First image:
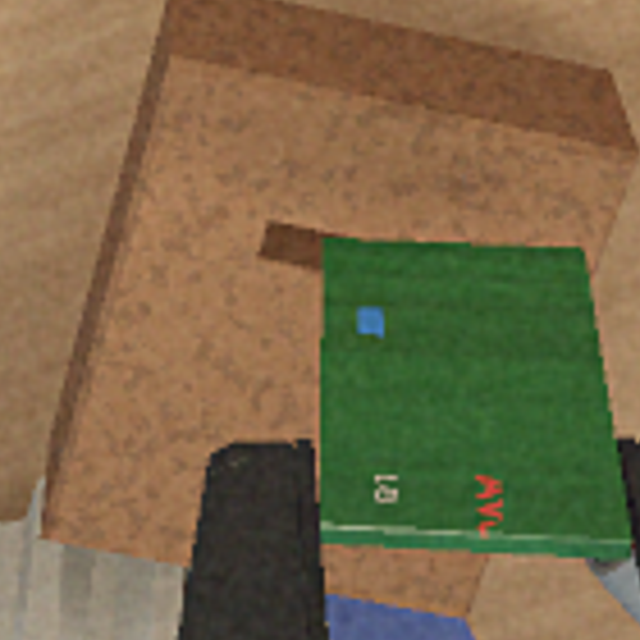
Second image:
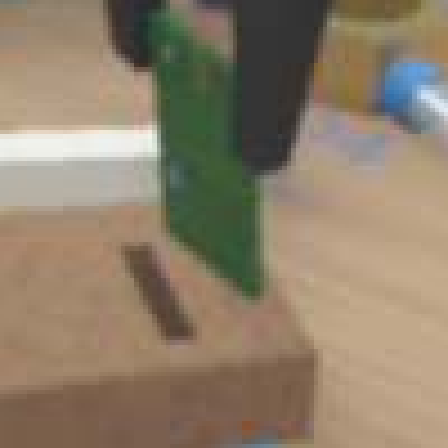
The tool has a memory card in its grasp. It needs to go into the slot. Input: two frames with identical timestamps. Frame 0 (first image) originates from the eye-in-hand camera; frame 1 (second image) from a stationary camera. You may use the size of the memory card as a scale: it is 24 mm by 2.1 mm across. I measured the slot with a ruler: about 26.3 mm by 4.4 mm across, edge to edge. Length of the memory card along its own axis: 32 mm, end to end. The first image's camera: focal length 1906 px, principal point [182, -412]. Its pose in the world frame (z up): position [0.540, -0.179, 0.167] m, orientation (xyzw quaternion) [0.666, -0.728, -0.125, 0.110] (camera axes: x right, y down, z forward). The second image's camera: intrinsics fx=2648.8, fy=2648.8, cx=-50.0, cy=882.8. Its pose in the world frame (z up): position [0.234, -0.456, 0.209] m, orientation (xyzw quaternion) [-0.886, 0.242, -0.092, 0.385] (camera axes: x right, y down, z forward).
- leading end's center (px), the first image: [452, 250]
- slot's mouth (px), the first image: [395, 267]
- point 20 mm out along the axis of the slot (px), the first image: [418, 421]
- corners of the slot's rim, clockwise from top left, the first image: [268, 222], [533, 276], [520, 312], [257, 259]
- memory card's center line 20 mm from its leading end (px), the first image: [465, 421]
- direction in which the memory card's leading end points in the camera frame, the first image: [0.08, -0.39, 0.92]
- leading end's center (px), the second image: [212, 263]
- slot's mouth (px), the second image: [157, 291]
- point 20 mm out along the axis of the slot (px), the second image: [161, 159]
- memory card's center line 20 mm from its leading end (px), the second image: [205, 128]
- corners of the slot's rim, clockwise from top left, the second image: [119, 246], [148, 242], [197, 338], [166, 342]
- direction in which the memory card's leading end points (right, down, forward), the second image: [0.12, 0.75, 0.66]
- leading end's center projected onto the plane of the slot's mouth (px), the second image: [211, 295]
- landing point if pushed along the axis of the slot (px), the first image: [445, 215]

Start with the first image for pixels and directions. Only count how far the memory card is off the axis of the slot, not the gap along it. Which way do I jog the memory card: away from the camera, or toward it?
away

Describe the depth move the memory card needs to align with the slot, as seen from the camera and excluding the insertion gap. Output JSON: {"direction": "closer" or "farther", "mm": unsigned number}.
{"direction": "farther", "mm": 5.1}

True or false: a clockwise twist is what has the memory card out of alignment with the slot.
False

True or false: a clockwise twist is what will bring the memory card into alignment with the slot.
True

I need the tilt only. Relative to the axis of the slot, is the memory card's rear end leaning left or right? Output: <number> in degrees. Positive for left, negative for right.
+5

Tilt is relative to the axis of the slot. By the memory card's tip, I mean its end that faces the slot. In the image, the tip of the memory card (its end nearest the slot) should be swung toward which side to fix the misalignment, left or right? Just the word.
left

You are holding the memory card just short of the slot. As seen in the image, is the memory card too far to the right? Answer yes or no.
Yes

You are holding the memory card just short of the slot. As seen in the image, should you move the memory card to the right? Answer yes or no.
No
